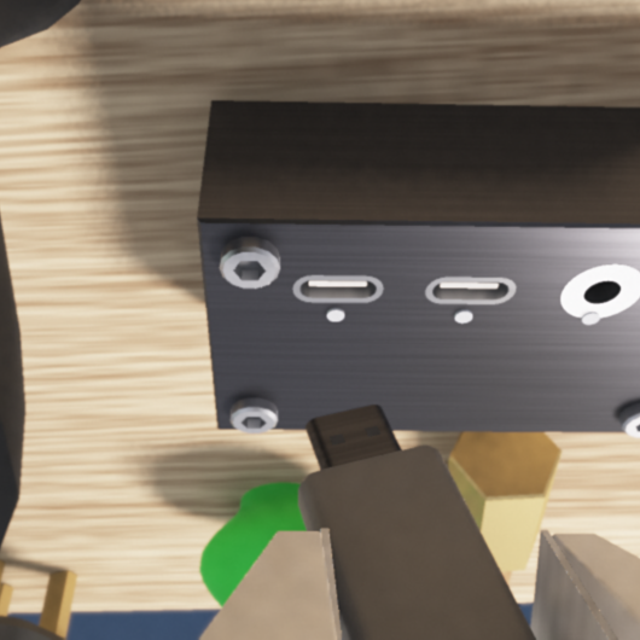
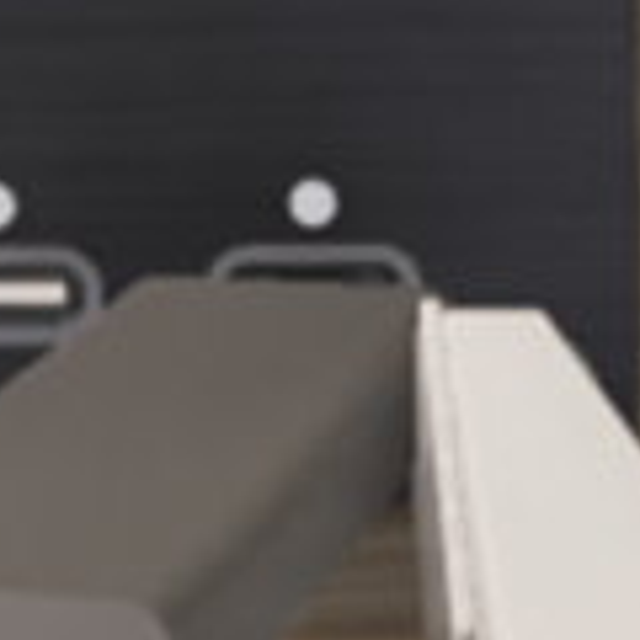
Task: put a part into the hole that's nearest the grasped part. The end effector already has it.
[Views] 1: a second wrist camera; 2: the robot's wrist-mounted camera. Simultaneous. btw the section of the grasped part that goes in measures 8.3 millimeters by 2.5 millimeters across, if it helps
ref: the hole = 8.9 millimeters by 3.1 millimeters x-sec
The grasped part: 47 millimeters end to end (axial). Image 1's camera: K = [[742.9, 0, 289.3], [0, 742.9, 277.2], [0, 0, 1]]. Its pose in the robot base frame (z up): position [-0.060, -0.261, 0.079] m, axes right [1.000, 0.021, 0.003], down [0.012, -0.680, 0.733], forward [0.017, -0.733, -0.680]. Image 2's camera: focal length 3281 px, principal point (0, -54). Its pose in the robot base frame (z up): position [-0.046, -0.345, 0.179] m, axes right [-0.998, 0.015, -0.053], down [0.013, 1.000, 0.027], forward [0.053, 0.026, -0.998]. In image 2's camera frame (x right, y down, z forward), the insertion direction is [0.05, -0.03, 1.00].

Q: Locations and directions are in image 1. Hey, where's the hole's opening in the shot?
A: (338, 289)

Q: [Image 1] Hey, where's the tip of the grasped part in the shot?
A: (343, 416)

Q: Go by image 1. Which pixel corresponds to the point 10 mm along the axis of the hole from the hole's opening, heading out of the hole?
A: (342, 359)

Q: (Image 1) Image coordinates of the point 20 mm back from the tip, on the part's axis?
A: (422, 604)

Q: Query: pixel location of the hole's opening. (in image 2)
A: (313, 293)

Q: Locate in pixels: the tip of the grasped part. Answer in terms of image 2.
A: (332, 307)

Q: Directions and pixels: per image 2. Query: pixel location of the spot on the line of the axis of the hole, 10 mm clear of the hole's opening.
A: (323, 322)

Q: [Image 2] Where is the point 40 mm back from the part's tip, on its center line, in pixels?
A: (47, 593)

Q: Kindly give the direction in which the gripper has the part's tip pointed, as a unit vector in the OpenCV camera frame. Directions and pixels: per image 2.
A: [0.32, -0.12, 0.94]

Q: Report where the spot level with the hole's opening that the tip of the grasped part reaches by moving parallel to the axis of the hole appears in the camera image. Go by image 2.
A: (316, 261)

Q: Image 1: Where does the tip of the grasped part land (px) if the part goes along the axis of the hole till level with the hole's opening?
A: (336, 297)

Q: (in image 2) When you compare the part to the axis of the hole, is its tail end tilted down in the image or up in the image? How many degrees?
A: down, 6 degrees

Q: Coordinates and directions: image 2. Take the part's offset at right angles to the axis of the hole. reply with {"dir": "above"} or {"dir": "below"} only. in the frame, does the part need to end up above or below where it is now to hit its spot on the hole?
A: {"dir": "below"}

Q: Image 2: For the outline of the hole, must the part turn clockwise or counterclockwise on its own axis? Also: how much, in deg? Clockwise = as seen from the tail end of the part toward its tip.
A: 0 degrees

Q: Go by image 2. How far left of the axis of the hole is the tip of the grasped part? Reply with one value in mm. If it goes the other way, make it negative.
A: 0

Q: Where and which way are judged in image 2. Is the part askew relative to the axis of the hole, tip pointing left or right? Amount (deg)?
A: right, 16 degrees

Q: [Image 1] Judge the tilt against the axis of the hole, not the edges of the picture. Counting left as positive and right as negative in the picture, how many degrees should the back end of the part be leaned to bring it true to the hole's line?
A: 16°

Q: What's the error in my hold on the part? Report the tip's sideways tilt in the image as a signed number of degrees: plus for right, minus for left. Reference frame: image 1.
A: -16°
